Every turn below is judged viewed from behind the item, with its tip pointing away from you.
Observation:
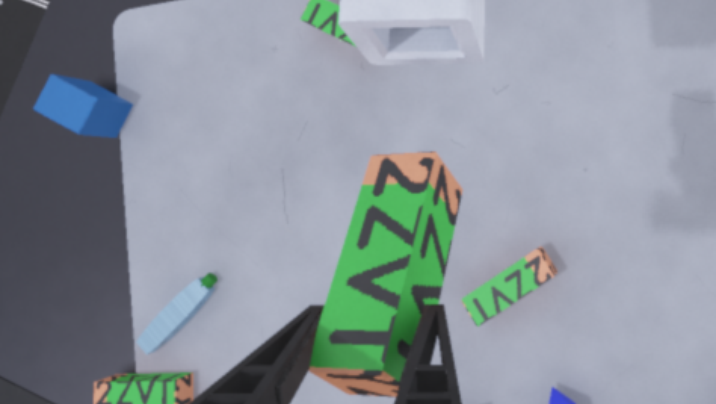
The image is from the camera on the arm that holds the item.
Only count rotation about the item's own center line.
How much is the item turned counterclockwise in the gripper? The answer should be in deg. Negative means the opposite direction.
16
